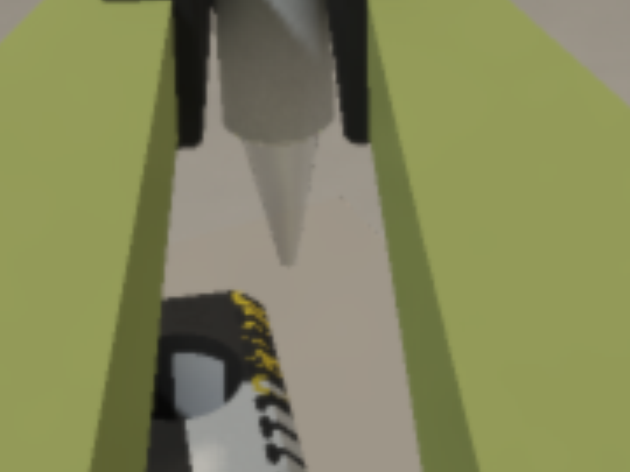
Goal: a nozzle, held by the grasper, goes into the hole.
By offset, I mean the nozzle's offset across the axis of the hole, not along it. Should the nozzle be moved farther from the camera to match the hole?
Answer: No
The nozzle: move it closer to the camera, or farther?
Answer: Closer
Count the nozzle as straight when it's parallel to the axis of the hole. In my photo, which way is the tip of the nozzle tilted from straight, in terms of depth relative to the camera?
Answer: Toward the camera
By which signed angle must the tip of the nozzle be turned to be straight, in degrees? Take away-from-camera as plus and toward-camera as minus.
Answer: +1.8°
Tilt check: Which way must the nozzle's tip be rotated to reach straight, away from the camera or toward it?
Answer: The tip must be rotated 1.8° away from the camera.
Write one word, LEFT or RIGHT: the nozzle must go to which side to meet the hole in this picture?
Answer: LEFT
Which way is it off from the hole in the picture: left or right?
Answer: Right
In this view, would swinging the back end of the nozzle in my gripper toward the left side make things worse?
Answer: Yes
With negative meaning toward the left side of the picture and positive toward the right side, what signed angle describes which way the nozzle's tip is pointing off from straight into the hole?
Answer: +1.9°
